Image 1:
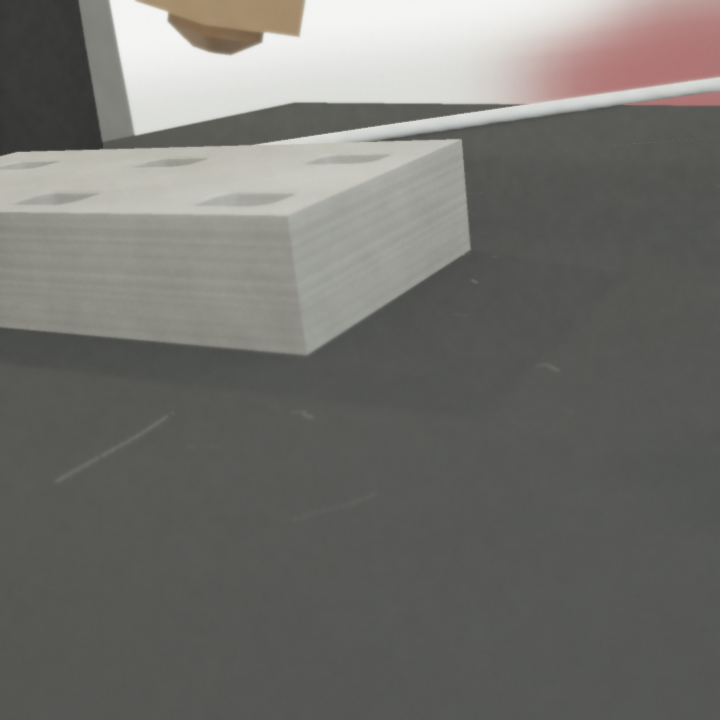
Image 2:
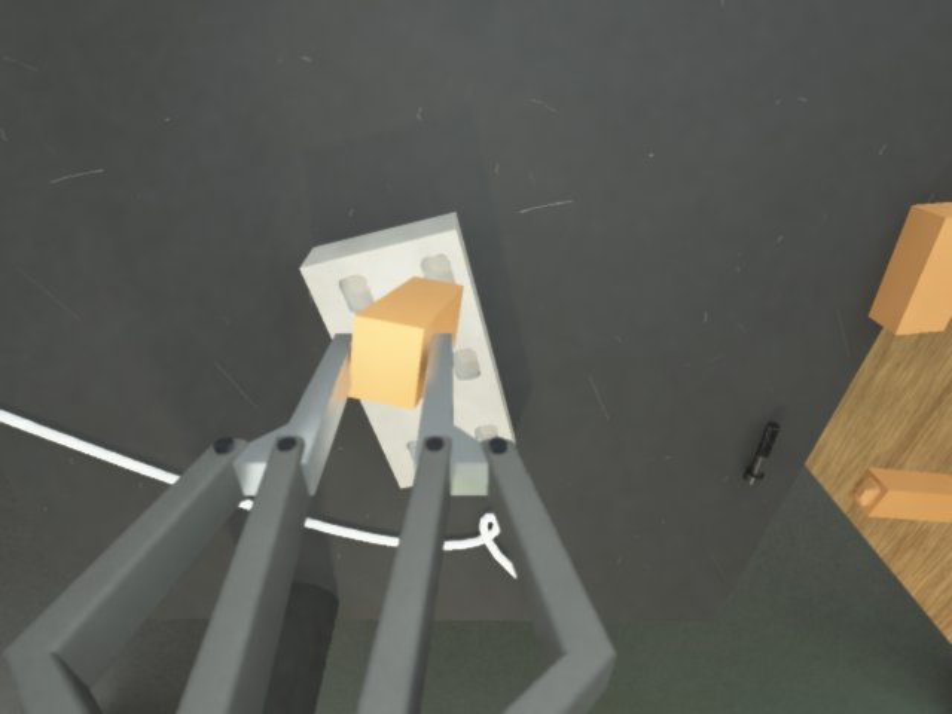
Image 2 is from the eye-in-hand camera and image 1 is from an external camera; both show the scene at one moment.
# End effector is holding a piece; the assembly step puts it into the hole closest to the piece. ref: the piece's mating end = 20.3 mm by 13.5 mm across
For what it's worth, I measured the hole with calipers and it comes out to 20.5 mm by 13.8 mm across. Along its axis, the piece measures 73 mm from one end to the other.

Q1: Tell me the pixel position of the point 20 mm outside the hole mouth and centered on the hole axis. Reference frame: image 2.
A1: (437, 293)
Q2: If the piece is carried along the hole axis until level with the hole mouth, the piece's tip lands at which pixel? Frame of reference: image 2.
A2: (439, 280)
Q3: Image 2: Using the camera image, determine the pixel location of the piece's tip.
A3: (438, 308)
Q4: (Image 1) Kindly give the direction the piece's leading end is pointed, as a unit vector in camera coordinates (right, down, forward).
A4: [-0.19, 0.92, 0.35]
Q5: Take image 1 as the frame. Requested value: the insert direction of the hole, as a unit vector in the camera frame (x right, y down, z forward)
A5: [0.11, 0.93, 0.34]
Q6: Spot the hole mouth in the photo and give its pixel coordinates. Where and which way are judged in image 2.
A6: (438, 275)
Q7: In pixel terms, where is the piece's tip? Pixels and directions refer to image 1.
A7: (211, 50)
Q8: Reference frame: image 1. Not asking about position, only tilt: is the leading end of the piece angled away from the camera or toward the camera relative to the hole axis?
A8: away
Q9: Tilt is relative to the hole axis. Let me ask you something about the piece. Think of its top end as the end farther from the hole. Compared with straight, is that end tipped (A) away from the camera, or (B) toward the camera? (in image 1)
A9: B
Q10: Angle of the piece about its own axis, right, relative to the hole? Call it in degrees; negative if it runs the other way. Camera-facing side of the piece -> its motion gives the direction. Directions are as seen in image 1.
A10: -21
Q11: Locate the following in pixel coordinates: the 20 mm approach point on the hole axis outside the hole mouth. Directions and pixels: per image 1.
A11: (229, 100)
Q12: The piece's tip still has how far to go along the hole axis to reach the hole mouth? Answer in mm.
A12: 29.9 mm
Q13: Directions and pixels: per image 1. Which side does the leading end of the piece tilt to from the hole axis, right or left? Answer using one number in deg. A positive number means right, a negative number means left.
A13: -17
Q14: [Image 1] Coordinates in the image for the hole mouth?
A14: (244, 197)
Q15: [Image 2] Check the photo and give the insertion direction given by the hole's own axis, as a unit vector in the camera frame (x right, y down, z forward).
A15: [-0.04, -0.53, 0.85]
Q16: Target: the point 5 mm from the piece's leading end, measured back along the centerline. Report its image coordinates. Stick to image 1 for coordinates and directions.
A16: (215, 25)
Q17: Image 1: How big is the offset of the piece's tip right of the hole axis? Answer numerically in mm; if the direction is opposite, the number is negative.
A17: -2.1
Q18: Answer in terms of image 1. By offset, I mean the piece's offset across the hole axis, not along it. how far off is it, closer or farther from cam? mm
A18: farther, 1.6 mm
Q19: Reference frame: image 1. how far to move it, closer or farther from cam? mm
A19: closer, 1.6 mm
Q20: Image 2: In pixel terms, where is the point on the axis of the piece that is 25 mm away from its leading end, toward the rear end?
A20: (423, 323)
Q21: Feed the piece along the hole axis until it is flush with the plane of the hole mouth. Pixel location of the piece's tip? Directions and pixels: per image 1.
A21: (234, 197)
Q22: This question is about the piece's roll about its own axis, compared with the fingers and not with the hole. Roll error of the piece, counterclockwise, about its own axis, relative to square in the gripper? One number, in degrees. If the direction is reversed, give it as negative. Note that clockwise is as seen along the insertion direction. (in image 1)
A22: -9
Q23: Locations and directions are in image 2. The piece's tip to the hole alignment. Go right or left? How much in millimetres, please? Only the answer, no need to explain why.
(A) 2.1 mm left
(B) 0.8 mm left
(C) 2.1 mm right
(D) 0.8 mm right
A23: B
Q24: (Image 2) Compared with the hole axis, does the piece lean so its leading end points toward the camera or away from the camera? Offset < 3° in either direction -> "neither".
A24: away
